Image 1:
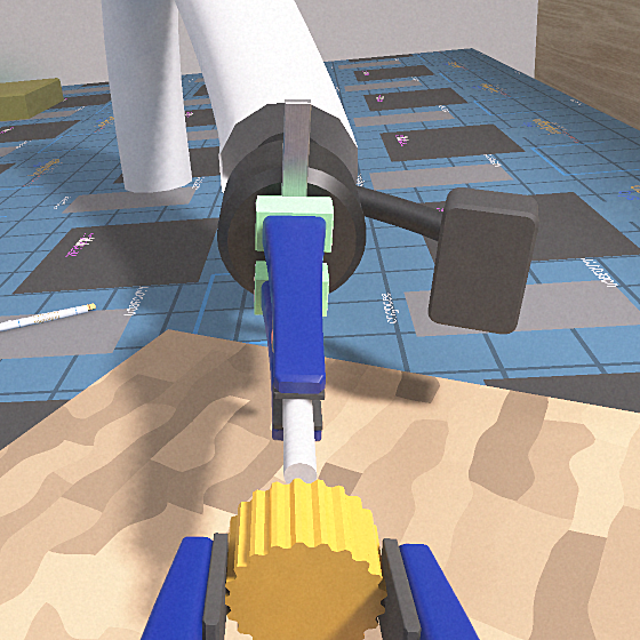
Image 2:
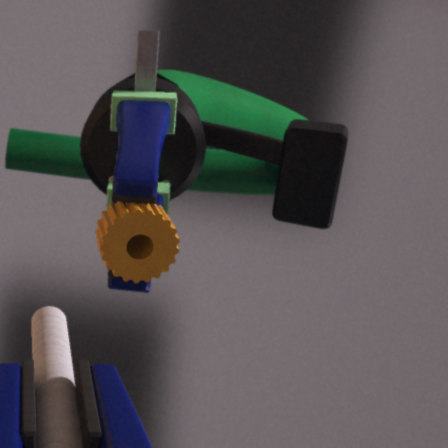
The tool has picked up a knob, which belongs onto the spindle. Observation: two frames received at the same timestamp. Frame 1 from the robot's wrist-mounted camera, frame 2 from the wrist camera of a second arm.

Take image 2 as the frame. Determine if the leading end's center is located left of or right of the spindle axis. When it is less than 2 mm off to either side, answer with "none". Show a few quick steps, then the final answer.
Leading end at (140, 247), spindle at (48, 321)
Gap along the axis ≈ 50.8 mm
Pushed straight on, it lands at (178, 331)
Its miss has a component of 122.7 px right
Scale that way ≈ 4.13 px/mm
Offset = 122.7 / 4.13 = 29.7 mm
Answer: right

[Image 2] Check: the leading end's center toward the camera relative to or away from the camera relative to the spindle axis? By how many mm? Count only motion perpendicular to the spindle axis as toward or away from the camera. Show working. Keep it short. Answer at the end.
Image 2: leading end at (140, 247), spindle at (48, 321)
Image 1: leading end at (302, 535), spindle at (300, 475)
Let g be the gap along the axis, d the offset away from image 2's camera, and s the offset to the right in image 2
s ≈ 29.7 mm
In image 2 it looks 21.2 mm out along the axis: 0.51 g - 0.85 d + 0.16 s = 21.2
In image 1 it looks -0.1 mm across the axis (right is positive): -0.94 d + 0.35 s = -0.1
Solving: g = 50.9 mm, d = 11.2 mm
Answer: 11.2 mm away
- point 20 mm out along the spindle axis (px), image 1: (302, 535)
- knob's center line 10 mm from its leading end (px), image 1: (304, 582)
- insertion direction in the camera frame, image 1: [0.03, -0.47, 0.88]
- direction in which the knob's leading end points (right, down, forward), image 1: [0.03, -0.47, 0.88]
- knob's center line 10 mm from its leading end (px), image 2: (134, 235)
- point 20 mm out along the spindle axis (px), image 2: (45, 283)
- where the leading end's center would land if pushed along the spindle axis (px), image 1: (296, 371)

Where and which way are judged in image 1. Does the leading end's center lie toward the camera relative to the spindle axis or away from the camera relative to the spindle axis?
toward

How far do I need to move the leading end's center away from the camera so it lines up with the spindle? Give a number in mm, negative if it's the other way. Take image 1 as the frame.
31.7
